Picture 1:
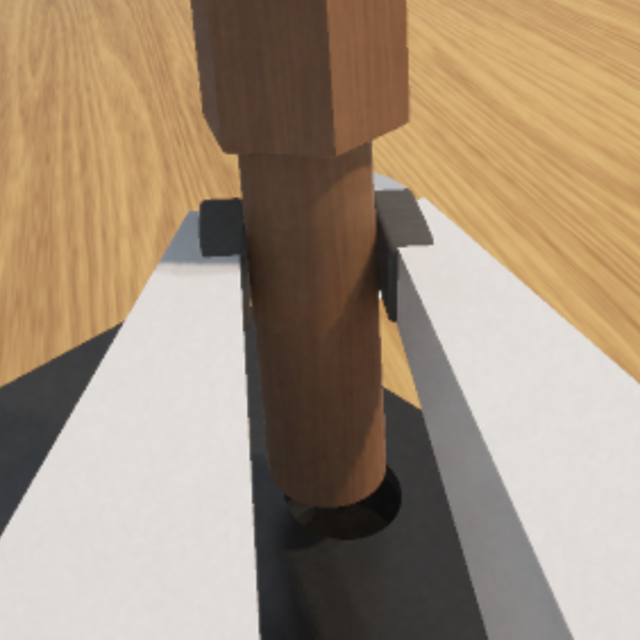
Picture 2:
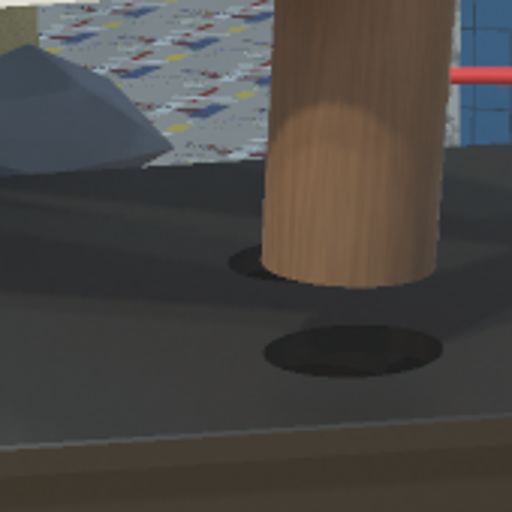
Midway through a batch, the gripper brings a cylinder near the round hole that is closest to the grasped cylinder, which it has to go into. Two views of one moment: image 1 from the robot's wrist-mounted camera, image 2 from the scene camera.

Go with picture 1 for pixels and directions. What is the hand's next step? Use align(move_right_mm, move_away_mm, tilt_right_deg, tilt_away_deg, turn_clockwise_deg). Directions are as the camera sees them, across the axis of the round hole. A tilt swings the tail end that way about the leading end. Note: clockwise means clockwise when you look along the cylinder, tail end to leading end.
align(2.8, 3.1, 3, -3, 0)
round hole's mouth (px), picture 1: [342, 489]
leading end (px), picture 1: [326, 461]
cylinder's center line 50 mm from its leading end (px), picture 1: [308, 210]
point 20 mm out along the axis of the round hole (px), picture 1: [341, 404]
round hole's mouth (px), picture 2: [353, 350]
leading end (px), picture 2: [347, 263]
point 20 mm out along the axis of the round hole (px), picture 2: [352, 188]
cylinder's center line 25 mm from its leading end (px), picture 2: [361, 57]
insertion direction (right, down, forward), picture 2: [0.06, 0.91, 0.42]
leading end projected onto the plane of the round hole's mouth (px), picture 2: [348, 340]
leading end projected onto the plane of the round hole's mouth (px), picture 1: [327, 502]
